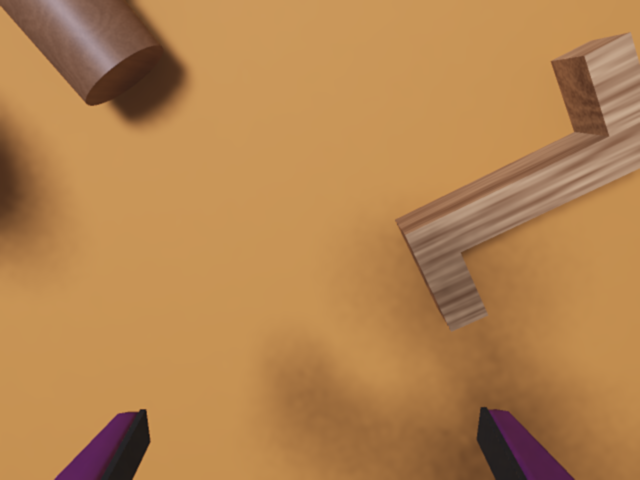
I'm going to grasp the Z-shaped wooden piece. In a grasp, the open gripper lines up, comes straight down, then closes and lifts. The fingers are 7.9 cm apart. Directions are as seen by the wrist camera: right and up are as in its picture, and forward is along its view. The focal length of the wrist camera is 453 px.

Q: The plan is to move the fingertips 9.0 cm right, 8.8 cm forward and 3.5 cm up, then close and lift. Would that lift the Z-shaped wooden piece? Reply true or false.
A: false
